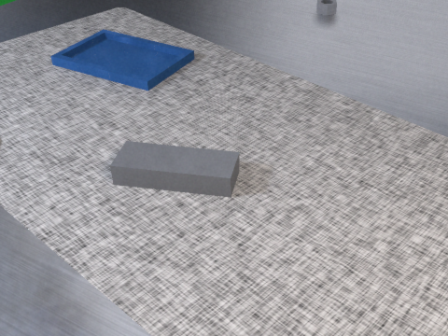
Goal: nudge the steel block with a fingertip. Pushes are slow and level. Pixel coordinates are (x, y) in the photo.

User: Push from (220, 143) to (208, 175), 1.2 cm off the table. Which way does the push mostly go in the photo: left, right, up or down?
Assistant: down

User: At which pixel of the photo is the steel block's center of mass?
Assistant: (176, 168)

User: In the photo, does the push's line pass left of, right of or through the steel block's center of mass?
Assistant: Right of it

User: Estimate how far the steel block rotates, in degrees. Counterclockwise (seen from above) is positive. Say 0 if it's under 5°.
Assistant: -40
